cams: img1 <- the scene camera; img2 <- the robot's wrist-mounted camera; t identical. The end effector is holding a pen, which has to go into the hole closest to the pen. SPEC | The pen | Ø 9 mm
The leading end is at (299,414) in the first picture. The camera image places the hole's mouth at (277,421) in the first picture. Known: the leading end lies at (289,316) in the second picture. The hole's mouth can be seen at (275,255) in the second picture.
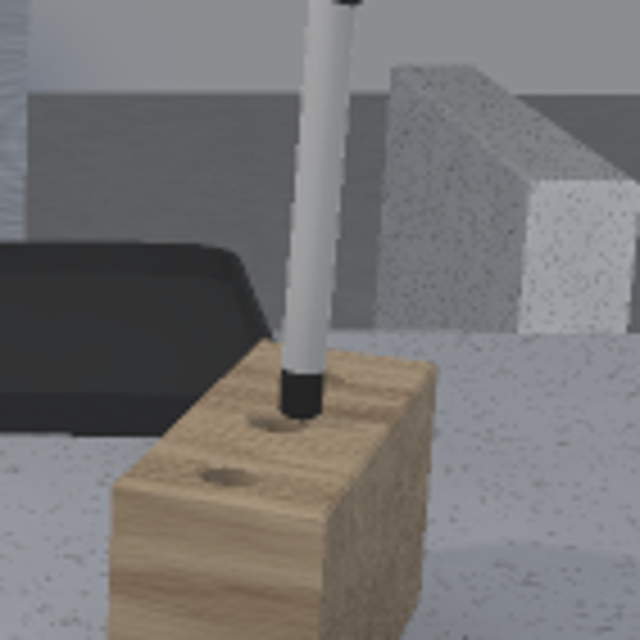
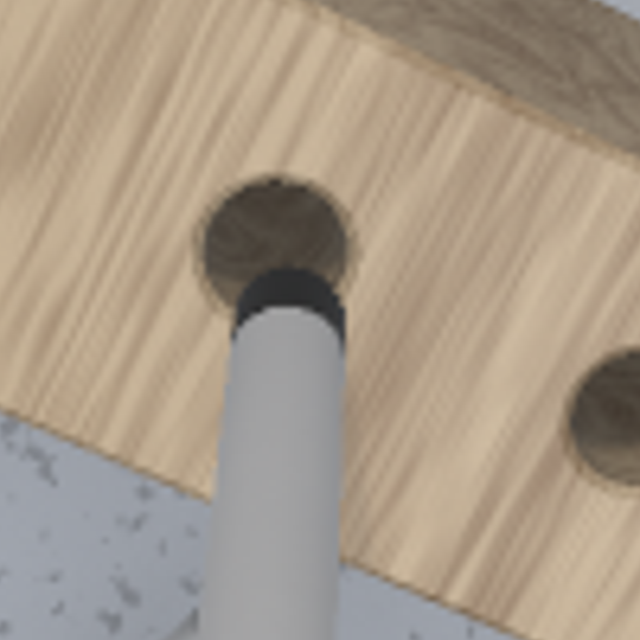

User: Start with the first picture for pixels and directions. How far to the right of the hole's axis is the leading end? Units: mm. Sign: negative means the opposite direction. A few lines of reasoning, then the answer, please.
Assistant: Leading end at (299,414), hole at (277,421)
Gap along the axis ≈ 1.2 mm
Pushed straight in, it lands at (299,419)
Its miss has a component of 21.7 px to the right
Scale that way ≈ 4.97 px/mm
Offset = 21.7 / 4.97 = 4.4 mm
So: +4.4

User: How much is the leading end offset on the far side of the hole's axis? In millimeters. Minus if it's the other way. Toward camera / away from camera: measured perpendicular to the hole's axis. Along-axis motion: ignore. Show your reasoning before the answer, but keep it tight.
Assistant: The first picture: leading end at (299,414), hole at (277,421)
The second picture: leading end at (289,316), hole at (275,255)
Let g be the gap along the axis, d the offset away from the first picture's camera, and s the offset to the right in the first picture
s ≈ 4.4 mm
In the first picture it looks 1.8 mm out along the axis: 0.94 g + 0.33 d = 1.8
In the second picture it looks 0.8 mm across the axis (right is positive): 0.97 d - 0.26 s = 0.8
Solving: g = 1.2 mm, d = 2.0 mm
So: +2.0

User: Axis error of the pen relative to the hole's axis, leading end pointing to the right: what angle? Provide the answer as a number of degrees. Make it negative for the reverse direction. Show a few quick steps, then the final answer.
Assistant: Leading end at (299,414)
50 mm back along its center line: (318,180)
If it were straight, that would be at (313,177)
The difference has a component of 5.8 px to the right
At about 5.15 px/mm, that's 5.8 / 5.15 = 1.1 mm
Its rear end leans asin(1.1 / 50) = 1° that way, so its leading end points to the left
So: -1

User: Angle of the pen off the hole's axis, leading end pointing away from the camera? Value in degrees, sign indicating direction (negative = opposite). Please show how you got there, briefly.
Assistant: If it were straight, the pen would be seen about 71° from end-on
It's seen about 69° from end-on
Its rear end leans 71 - 69 = 2° nearer to the camera, so its leading end points further from the camera
So: +2
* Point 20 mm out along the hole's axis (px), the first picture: (282,328)
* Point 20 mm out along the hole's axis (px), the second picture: (280,337)
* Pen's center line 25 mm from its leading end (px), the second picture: (281,430)
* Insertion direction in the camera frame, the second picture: [-0.02, -0.45, 0.89]
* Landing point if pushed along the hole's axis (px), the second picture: (289,311)

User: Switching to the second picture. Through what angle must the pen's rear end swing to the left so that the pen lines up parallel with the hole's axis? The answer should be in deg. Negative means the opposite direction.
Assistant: -3

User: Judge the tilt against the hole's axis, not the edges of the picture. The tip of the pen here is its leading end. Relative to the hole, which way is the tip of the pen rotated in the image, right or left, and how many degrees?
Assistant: Right, 3 degrees
